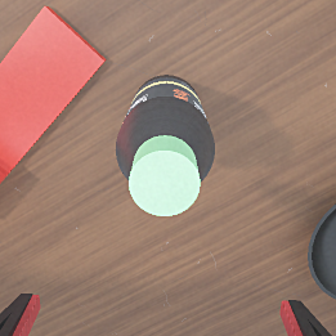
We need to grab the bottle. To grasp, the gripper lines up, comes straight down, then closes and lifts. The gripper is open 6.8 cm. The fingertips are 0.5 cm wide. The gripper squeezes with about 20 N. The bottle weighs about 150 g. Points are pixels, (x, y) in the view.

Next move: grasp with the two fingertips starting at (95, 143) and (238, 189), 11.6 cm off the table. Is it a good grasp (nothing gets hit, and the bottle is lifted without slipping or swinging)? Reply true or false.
true
